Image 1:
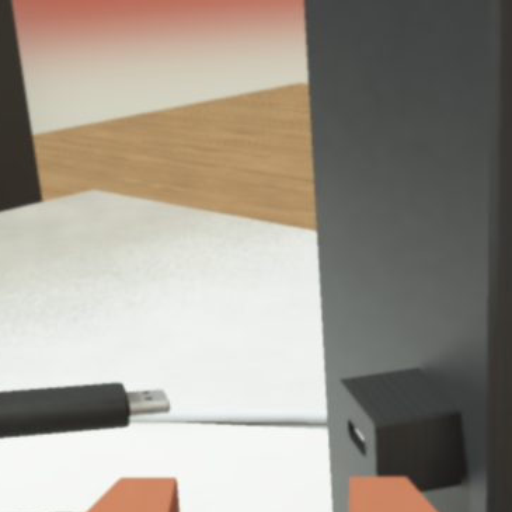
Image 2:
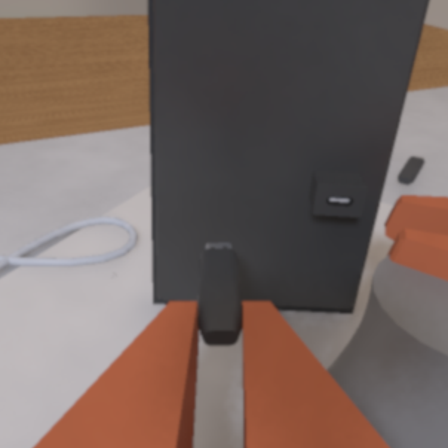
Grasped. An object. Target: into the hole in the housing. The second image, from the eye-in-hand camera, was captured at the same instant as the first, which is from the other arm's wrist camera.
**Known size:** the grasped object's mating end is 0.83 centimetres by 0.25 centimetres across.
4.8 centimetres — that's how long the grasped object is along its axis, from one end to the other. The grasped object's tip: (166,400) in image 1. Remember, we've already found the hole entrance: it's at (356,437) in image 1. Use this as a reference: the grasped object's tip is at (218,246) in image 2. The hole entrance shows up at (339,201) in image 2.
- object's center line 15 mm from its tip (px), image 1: (78,408)
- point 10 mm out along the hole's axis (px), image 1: (287,449)
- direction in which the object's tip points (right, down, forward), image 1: [0.96, -0.08, 0.25]
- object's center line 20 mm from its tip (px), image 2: (219,278)
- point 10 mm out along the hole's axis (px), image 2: (345,215)
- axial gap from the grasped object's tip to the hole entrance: 22 mm
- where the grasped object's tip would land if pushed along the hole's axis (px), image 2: (219,213)
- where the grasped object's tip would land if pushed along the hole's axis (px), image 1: (290,382)

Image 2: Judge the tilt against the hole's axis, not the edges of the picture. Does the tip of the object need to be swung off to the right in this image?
Yes.

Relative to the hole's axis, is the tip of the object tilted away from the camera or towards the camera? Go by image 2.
away

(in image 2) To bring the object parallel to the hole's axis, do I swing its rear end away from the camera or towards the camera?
away

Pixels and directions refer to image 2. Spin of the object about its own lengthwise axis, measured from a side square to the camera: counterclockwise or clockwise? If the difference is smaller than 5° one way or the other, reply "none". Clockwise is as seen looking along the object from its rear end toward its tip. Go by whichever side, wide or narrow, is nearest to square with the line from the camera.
none
